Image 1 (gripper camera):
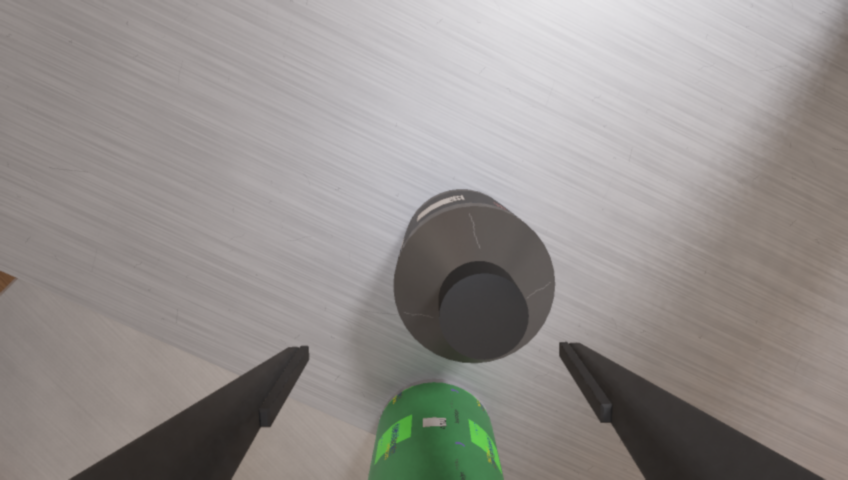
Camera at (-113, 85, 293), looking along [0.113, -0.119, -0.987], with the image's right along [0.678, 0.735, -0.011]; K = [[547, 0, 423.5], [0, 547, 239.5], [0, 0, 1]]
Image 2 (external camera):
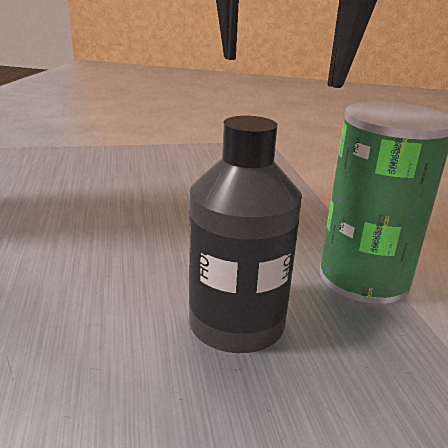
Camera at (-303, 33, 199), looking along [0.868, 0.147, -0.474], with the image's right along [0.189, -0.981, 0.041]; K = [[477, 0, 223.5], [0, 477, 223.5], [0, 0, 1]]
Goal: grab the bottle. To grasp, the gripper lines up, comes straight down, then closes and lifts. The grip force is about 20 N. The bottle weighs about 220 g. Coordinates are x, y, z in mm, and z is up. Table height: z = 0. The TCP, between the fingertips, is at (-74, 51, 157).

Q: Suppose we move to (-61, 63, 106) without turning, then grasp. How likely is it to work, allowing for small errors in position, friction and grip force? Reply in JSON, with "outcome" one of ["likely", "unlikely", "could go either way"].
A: {"outcome": "likely"}

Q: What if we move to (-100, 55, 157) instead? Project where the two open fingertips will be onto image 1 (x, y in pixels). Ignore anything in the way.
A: (247, 269) and (502, 265)

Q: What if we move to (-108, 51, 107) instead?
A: (272, 230) and (460, 227)

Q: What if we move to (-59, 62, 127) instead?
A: (388, 326) and (594, 323)
